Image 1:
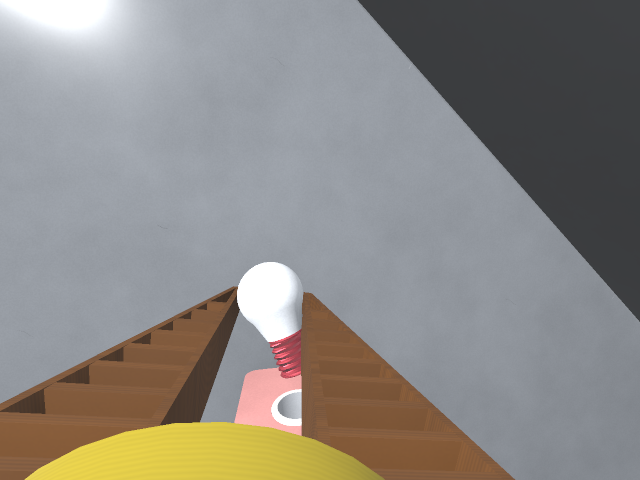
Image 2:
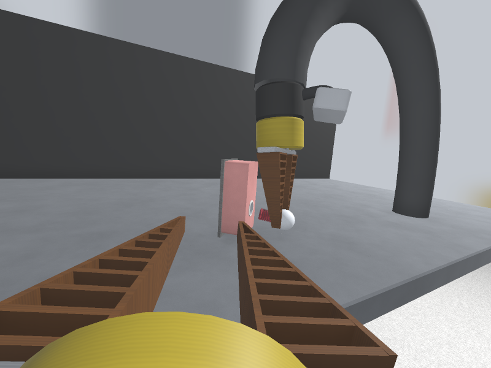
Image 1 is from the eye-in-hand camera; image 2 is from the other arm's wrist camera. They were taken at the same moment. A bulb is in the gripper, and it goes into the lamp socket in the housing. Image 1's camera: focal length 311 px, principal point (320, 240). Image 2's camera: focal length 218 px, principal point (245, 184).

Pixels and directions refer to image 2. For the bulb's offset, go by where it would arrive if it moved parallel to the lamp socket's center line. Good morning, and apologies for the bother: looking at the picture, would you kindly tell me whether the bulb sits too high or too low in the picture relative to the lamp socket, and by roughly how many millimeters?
Too low, by 5.9 mm
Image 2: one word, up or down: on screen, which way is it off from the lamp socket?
down
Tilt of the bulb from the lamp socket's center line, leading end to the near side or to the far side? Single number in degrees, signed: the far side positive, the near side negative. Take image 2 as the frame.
-19.6
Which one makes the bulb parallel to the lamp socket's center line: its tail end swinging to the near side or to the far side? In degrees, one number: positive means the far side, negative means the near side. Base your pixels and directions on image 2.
-19.6
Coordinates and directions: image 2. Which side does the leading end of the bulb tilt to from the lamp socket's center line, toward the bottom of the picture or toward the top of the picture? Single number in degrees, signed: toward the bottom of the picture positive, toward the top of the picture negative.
-5.8
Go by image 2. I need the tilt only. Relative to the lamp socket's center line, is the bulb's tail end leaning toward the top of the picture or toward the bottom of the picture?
Down
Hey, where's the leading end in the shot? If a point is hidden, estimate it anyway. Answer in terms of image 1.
(298, 369)
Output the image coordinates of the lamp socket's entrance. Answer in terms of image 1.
(298, 404)
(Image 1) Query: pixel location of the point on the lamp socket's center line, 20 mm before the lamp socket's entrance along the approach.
(295, 361)
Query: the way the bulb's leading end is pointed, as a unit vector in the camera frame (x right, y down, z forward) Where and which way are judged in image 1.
[0.36, 0.93, -0.04]
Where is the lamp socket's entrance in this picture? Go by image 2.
(251, 208)
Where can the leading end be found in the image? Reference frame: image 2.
(259, 213)
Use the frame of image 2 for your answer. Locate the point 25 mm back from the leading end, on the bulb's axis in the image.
(276, 218)
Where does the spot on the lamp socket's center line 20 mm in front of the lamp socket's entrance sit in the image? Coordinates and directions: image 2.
(265, 210)
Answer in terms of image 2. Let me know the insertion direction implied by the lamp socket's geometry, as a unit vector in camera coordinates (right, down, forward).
[-0.96, -0.11, 0.27]
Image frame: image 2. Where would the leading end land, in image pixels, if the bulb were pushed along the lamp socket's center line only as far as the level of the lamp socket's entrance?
(251, 212)
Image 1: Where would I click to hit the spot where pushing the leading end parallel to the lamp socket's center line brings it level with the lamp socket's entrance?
(300, 396)
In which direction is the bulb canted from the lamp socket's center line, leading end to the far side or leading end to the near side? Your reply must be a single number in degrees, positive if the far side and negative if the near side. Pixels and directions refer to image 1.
-11.3
